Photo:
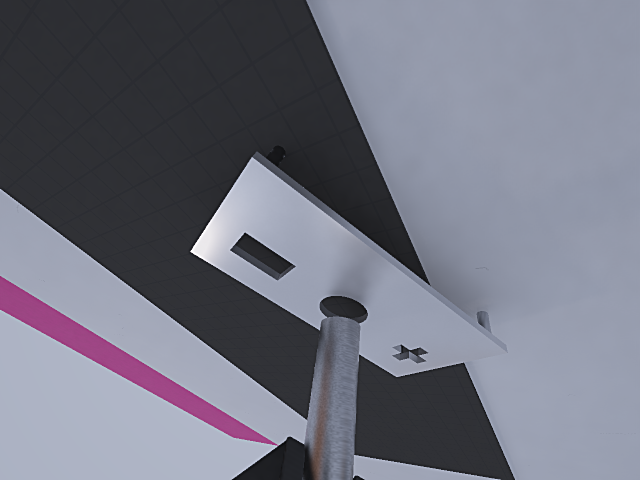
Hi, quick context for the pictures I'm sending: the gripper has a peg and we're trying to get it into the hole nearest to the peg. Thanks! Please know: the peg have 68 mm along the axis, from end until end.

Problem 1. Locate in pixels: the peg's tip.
x=340, y=325
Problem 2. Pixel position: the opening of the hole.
x=343, y=310
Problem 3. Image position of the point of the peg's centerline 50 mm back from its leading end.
x=327, y=460
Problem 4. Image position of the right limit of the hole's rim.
x=367, y=316
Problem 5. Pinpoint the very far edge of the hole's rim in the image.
x=340, y=323
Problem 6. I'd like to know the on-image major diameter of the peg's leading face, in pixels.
40 px
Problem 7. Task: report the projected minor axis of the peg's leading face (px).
16 px
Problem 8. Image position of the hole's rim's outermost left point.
x=319, y=304
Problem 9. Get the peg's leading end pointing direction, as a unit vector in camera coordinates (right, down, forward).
[0.12, -0.77, 0.62]
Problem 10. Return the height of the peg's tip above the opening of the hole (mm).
6 mm
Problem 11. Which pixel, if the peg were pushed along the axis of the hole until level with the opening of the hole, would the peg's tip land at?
x=342, y=315
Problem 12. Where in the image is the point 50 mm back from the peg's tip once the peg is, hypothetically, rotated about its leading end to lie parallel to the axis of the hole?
x=311, y=455
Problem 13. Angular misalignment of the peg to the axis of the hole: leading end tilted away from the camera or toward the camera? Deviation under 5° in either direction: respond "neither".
Toward
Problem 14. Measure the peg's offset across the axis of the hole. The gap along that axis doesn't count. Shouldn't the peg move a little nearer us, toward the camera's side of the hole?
Yes
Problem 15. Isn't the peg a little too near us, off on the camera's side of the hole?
No
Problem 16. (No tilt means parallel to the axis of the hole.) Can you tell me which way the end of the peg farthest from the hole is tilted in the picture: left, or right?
Right
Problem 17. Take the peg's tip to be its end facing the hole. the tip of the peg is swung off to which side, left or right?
left
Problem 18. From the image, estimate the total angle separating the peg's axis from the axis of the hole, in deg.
9°
